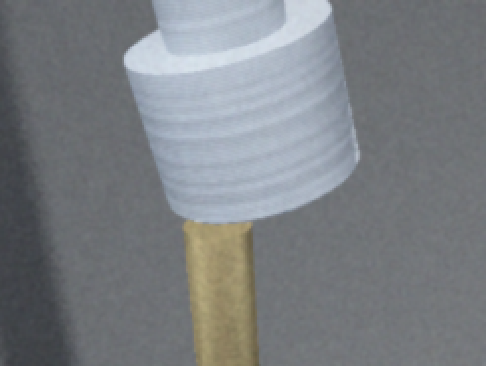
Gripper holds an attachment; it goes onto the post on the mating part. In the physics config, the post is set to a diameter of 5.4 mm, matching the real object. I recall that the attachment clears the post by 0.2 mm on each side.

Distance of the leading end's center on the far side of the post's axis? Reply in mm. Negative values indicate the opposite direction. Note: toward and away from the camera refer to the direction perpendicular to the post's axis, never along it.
0.6
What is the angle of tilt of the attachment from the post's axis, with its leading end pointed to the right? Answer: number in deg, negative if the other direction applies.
11
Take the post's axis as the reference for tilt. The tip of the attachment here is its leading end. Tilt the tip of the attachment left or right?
Left
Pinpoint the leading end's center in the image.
[263, 178]
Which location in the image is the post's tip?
[217, 224]
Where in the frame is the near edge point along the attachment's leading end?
[267, 219]
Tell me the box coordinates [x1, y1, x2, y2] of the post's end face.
[182, 210, 251, 240]
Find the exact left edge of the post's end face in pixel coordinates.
[182, 226]
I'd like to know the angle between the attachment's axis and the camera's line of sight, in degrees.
68°
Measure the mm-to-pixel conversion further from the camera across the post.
5.6
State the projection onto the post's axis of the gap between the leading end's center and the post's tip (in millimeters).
3.3 mm
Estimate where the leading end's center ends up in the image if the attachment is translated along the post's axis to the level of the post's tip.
[264, 218]
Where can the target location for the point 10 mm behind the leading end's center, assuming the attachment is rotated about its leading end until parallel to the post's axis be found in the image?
[257, 42]
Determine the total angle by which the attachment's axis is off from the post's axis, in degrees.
11°
